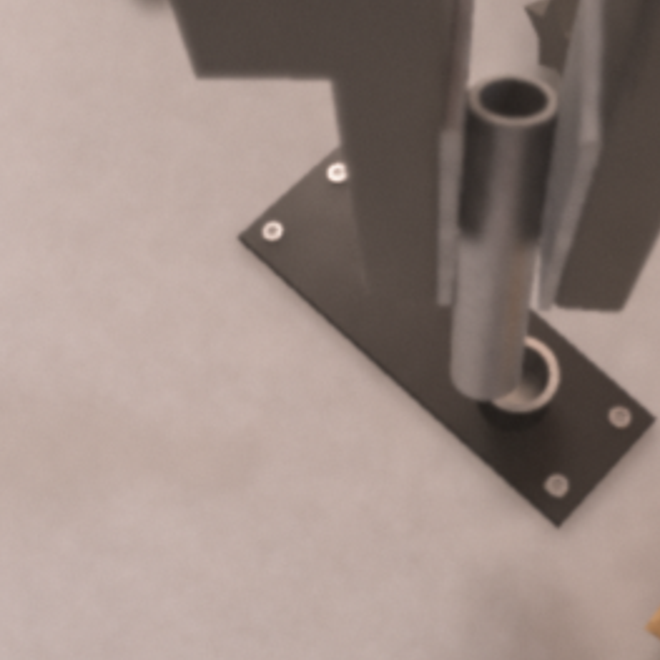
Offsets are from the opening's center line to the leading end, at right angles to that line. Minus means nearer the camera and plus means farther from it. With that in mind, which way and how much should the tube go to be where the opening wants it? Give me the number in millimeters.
+8 mm

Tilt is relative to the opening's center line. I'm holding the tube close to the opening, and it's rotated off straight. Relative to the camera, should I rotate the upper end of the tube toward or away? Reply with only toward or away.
toward

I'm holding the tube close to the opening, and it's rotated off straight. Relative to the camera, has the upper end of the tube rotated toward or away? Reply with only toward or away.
away

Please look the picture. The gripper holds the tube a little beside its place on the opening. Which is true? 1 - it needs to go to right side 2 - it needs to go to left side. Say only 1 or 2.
1

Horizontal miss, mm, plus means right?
-5 mm
